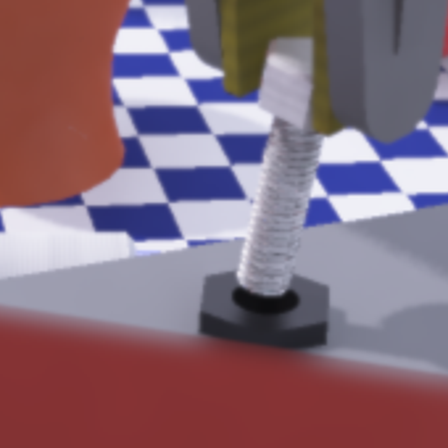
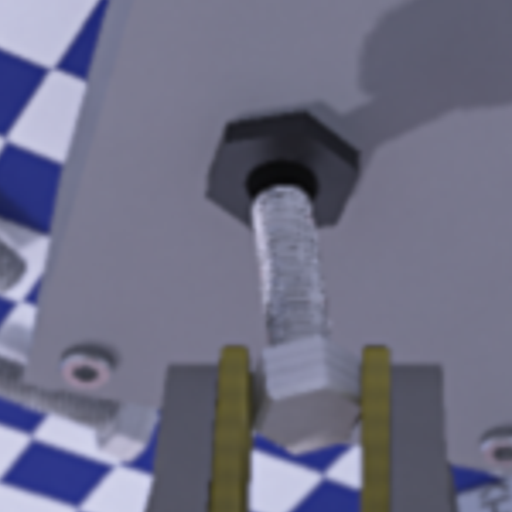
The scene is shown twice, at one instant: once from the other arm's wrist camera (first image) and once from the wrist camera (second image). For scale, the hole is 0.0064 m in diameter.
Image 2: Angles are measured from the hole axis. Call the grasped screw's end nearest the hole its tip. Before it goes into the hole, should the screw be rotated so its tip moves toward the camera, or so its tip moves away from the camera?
It should be rotated so its tip moves toward the camera.
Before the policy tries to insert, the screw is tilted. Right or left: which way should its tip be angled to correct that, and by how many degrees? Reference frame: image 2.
Right, 8 degrees
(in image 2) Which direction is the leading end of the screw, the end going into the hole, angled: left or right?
left
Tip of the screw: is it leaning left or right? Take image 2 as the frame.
Left.
